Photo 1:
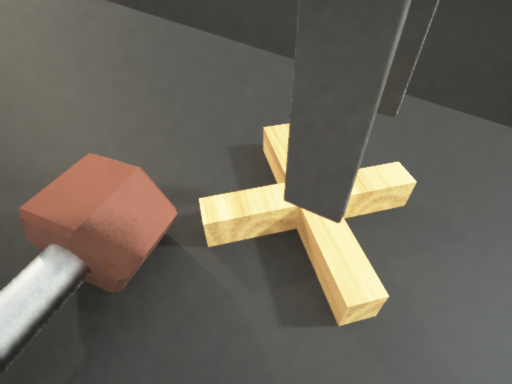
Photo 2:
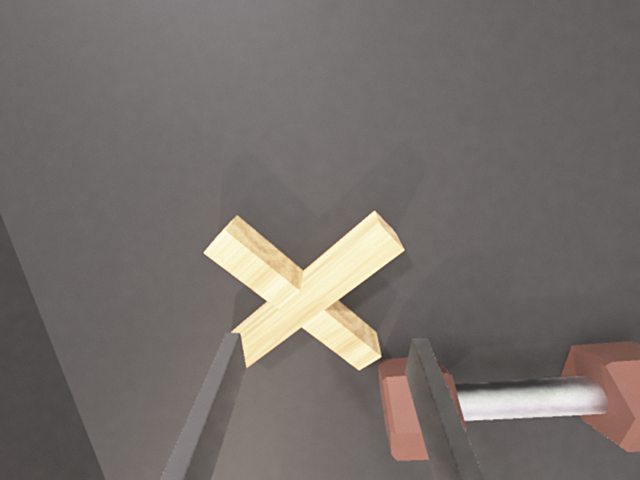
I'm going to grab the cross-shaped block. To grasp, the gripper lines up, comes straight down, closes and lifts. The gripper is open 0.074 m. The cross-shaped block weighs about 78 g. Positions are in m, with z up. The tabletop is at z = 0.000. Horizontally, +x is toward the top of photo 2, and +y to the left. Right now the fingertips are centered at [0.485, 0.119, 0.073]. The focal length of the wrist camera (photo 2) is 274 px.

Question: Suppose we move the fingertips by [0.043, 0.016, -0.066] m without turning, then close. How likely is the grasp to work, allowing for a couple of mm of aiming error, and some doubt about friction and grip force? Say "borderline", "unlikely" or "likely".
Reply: unlikely

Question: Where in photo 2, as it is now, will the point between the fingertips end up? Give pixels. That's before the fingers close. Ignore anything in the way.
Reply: [301, 209]

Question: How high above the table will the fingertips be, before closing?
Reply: 0.007 m
